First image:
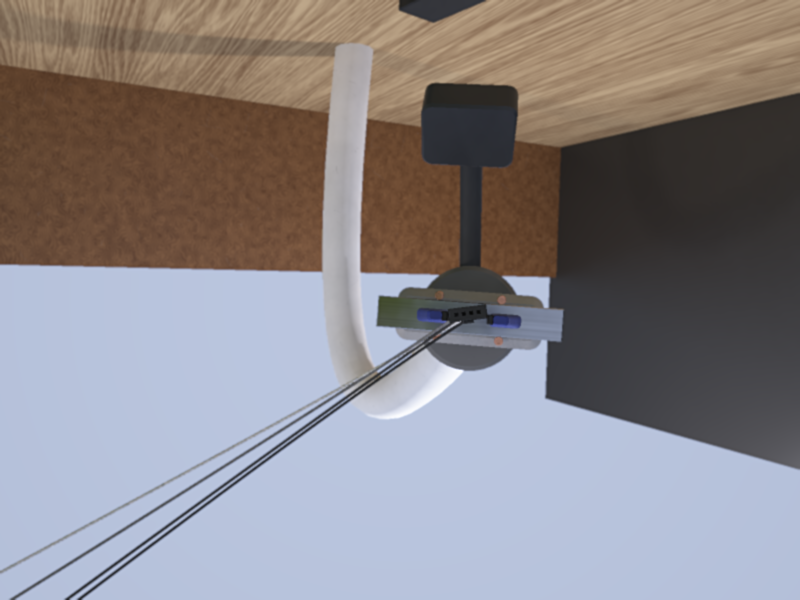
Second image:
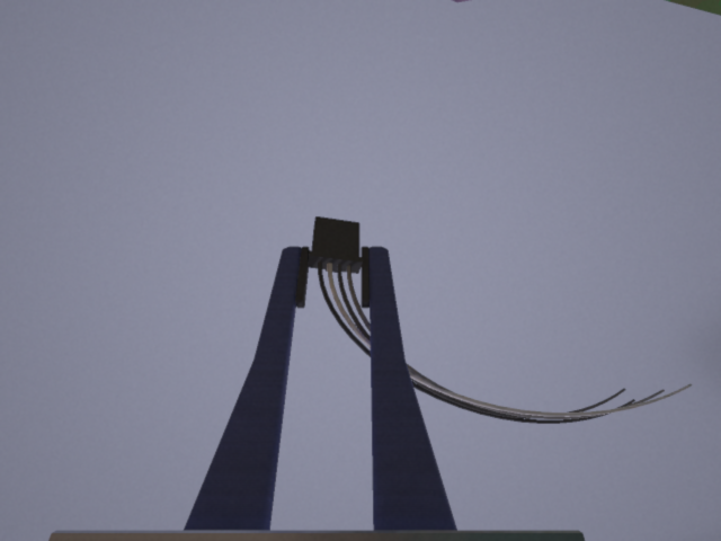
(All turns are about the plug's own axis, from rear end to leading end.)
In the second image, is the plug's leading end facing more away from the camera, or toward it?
Away
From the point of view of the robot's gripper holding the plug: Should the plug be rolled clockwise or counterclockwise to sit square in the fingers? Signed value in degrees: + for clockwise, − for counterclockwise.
-11
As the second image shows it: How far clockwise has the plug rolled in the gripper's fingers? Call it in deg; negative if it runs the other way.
11
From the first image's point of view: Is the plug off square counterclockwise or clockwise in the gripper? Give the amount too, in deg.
Counterclockwise, 11 degrees
